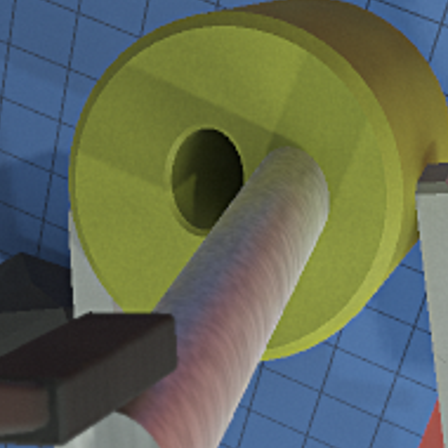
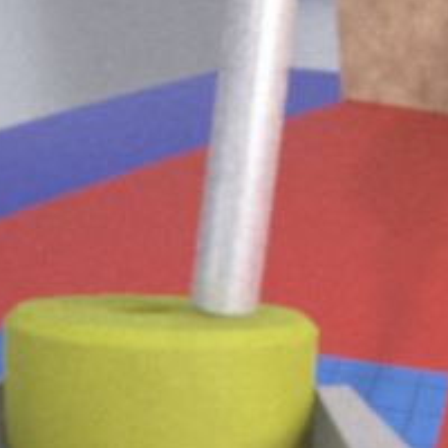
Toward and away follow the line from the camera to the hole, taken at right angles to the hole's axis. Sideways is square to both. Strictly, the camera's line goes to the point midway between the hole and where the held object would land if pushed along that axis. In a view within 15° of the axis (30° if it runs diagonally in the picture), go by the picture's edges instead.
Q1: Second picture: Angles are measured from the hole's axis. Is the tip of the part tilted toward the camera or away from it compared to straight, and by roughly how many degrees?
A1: Away from the camera, 6°
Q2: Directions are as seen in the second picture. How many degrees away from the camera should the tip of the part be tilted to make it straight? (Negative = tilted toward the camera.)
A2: -6°
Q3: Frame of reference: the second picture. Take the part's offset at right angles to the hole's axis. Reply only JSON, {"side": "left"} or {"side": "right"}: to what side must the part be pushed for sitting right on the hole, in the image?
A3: {"side": "left"}
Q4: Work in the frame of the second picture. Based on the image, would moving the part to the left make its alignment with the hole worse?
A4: No
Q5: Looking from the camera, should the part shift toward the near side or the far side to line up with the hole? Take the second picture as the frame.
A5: Far side
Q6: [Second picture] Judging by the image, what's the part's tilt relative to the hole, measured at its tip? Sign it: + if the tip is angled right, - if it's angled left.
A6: -5°
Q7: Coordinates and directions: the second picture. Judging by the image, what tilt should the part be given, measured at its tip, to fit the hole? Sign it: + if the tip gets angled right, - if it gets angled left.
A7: 5°
